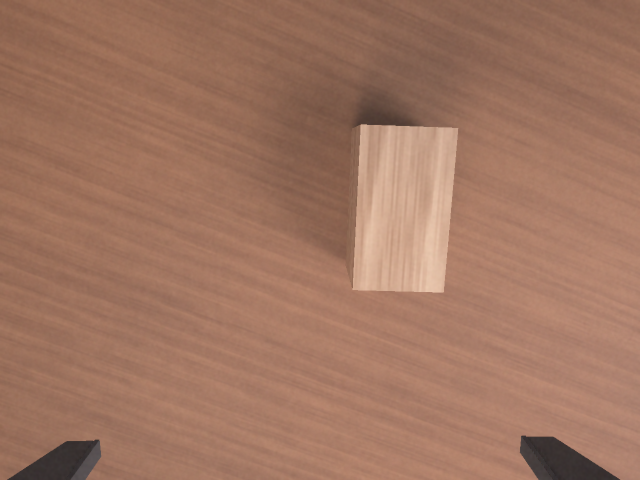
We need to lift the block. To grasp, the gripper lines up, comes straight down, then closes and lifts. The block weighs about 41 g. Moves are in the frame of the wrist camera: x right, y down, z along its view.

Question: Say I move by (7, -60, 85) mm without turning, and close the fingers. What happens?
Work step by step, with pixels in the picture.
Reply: Open fingertips: (217, 204) and (446, 204)
Their height above the table: 10 mm
Way in: clear.
The fingers overlap it by 26 mm from their tips.
Width at the pads: 32 mm
Once gripped, the pads press on it head-on.
Weight: about 41 g
Center of mass: (394, 205), 1 mm horizontally from the middle of where it's gripped
The pads can hold that.
Answer: It's held firmly, and lifts cleanly.
